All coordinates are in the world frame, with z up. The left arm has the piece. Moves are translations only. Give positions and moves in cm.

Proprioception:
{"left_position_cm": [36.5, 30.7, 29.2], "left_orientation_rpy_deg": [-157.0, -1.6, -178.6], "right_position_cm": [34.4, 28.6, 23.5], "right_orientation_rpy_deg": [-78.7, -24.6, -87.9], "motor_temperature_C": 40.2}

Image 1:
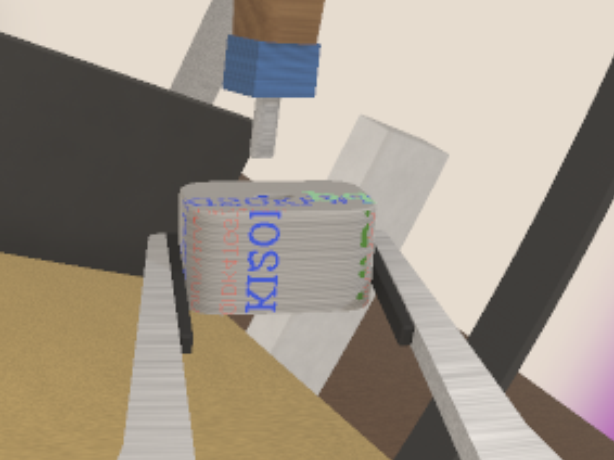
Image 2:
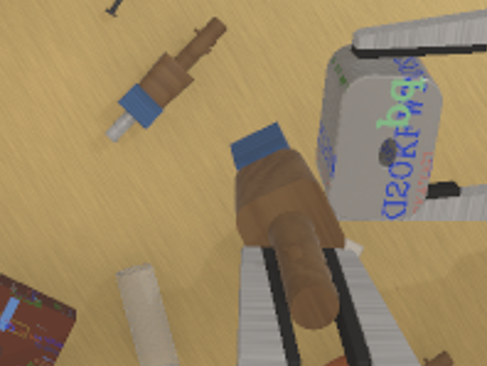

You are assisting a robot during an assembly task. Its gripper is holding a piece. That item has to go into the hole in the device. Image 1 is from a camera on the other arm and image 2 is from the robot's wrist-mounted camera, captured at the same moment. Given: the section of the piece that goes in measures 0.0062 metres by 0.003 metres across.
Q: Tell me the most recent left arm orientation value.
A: [-157.0, -1.6, -178.6]
